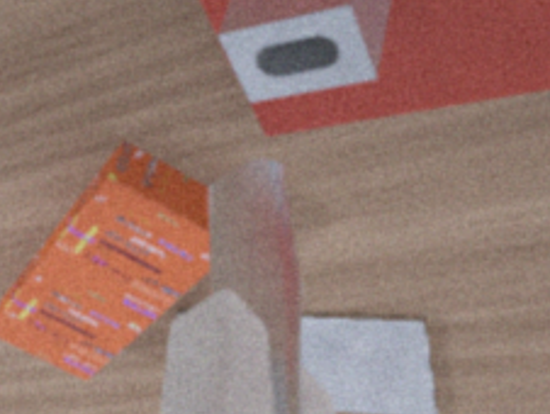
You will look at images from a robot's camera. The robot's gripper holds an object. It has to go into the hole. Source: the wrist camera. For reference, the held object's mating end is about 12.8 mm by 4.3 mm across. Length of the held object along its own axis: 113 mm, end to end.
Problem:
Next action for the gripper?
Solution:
Tilt the object's back end 10° left and 22° away from the camera, pivoting on its leading end. Shift the object 3.4 mm right and 2.5 mm toward the camera. Then slide it straight in.

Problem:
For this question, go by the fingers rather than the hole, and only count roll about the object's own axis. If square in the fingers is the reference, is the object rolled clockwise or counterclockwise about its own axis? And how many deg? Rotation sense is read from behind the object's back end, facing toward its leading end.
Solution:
Clockwise, 15°

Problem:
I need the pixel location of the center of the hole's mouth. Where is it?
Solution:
(297, 57)

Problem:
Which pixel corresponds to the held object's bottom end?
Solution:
(245, 171)

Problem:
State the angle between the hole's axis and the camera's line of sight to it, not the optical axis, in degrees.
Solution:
40°

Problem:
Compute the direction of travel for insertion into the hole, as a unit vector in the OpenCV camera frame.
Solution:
[0.25, -0.78, 0.57]

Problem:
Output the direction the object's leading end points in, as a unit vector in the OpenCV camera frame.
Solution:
[0.03, -0.56, 0.83]

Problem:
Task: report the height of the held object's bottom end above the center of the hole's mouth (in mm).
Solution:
27.6 mm

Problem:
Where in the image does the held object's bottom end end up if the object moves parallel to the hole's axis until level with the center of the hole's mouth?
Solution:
(275, 62)
